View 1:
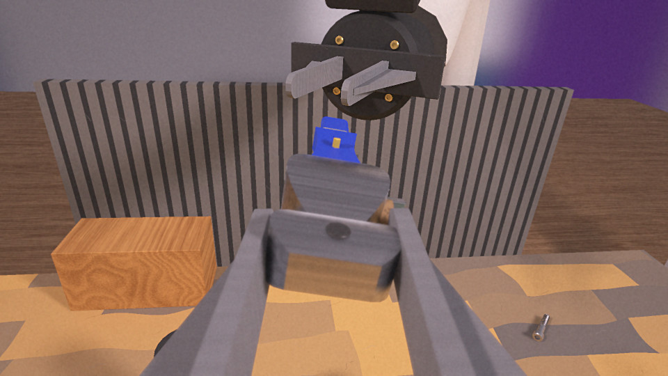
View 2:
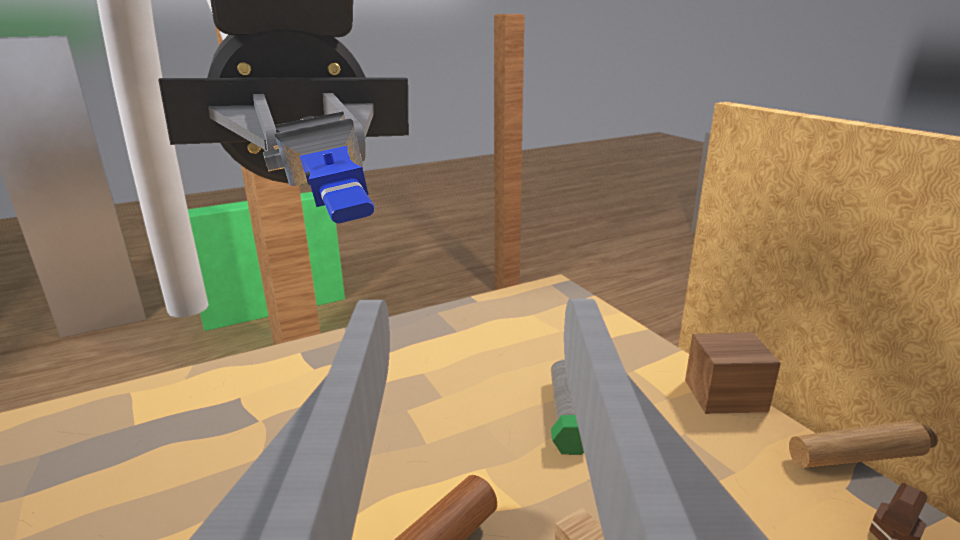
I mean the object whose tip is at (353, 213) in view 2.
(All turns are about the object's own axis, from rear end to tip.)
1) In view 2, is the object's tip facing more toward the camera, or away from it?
Toward
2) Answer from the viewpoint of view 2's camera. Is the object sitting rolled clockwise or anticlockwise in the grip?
Anticlockwise
